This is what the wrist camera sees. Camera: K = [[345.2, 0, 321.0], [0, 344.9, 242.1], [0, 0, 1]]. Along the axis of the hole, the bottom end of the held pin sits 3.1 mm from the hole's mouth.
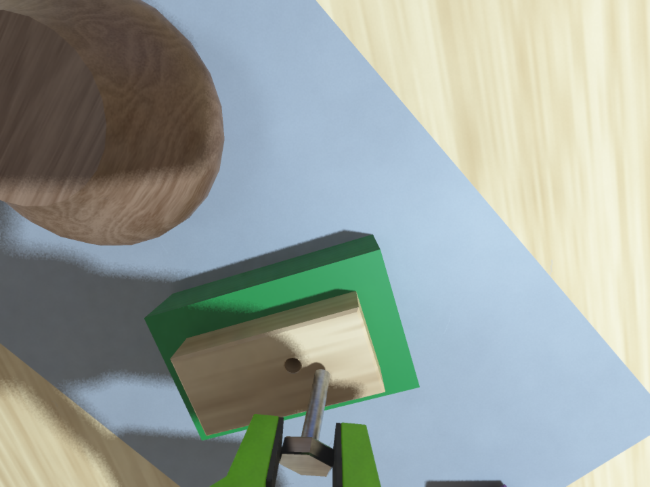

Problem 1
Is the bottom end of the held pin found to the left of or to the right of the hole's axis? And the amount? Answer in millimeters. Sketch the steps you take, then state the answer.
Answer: Tip at [322, 373], hole at [292, 365]
Gap along the axis ≈ 3.1 mm
Pushed straight in, it lands at [322, 368]
Its miss has a component of 30.3 px to the right
Scale that way ≈ 2.75 px/mm
Offset = 30.3 / 2.75 = 11.0 mm
Answer: 11.0 mm right
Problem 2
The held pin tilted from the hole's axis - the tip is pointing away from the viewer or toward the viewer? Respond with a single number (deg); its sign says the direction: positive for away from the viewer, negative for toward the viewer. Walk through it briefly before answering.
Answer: Tip at [322, 373]
20 mm back along its center line: [311, 432]
If it were straight, that would be at [320, 414]
The difference has a component of 22.9 px away from the viewer
At about 2.76 px/mm, that's 22.9 / 2.76 = 8.3 mm
Its tail end leans asin(8.3 / 20) = 25° that way, so its tip points toward the viewer
Answer: -25
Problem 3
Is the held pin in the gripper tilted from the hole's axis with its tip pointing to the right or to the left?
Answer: Right
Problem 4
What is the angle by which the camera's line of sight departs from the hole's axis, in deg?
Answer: 34
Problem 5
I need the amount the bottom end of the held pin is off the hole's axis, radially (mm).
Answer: 11.0
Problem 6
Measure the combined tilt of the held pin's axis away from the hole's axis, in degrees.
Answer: 25
